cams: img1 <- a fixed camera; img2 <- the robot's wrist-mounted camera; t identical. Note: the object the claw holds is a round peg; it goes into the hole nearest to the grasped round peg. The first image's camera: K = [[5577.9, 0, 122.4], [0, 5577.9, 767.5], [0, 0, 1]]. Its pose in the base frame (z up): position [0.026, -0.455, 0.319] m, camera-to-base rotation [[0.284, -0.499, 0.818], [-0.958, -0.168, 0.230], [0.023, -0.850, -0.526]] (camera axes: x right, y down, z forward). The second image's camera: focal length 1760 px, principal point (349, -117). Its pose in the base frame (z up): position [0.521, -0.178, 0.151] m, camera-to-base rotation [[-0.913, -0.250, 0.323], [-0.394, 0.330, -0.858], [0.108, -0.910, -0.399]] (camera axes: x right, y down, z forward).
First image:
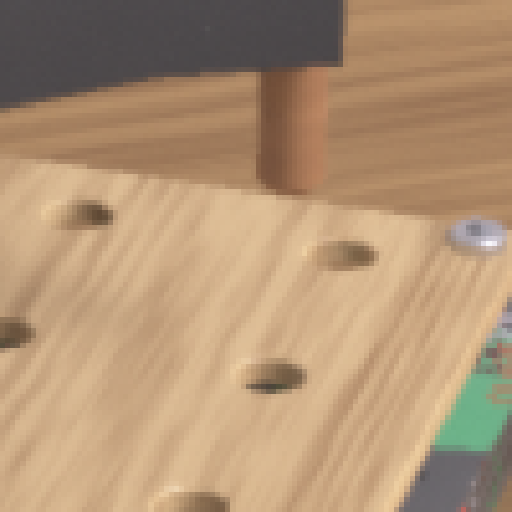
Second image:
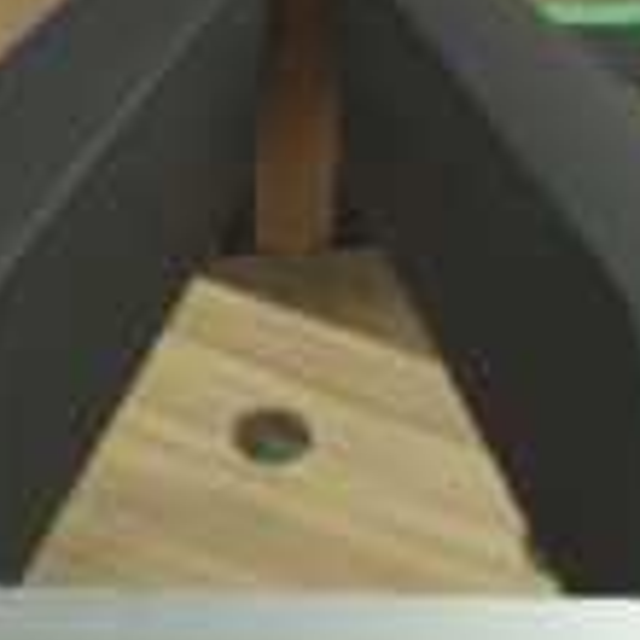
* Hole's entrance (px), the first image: (268, 374)
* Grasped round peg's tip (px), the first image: (290, 186)
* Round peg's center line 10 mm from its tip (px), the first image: (292, 103)
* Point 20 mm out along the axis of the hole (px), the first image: (275, 216)
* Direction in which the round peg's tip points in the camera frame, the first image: [-0.02, 0.88, 0.48]
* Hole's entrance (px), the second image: (271, 434)
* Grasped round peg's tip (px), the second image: (291, 240)
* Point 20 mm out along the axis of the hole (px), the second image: (288, 279)
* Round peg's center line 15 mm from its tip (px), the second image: (297, 113)
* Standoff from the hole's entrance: 23.7 mm
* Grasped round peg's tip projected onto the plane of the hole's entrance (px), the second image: (270, 424)
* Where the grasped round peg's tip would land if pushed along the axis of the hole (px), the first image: (282, 373)
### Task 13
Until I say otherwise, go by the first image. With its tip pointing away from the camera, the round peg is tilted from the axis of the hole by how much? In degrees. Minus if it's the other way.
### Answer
-3
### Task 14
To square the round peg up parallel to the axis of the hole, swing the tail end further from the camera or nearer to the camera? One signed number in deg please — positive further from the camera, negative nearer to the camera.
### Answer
-3
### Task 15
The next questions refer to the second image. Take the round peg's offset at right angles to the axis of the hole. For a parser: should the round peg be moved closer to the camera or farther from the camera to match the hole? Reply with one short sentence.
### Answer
It should be moved closer to the camera.
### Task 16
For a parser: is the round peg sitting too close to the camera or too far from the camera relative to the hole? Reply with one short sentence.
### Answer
It is too far from the camera.
